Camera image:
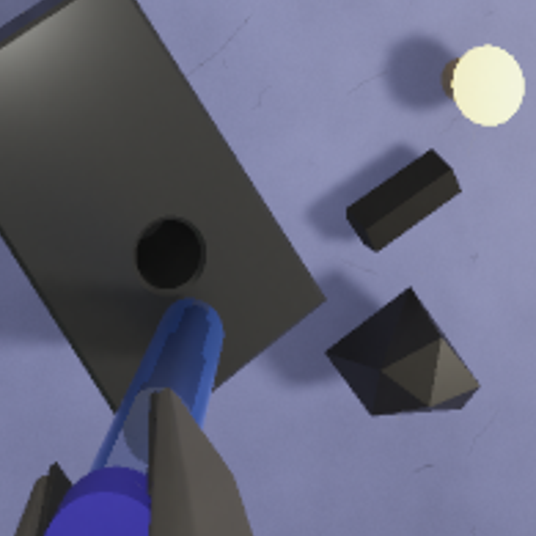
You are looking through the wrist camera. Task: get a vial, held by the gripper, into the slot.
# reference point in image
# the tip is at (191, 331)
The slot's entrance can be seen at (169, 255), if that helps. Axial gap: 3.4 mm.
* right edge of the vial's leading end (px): (220, 331)
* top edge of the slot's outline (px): (169, 221)
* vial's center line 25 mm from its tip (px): (178, 371)
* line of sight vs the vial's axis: 16.7 degrees
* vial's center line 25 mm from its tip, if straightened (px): (221, 381)
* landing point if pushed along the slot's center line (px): (188, 325)
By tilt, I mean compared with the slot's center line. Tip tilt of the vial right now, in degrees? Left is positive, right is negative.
-18.8°
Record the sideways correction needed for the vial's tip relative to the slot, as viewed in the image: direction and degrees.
Left, 18.8°
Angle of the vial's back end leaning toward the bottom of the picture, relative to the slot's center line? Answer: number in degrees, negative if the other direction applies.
-4.2
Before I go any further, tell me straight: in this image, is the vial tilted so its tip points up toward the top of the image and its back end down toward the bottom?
No
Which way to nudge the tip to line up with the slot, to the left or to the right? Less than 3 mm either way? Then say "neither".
left
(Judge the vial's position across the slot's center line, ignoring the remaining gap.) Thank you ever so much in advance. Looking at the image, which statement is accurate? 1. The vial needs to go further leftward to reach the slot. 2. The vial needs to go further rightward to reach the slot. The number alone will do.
1
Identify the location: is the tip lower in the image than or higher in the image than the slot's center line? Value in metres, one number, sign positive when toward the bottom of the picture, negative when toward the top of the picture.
+0.015
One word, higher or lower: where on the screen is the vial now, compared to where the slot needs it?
lower
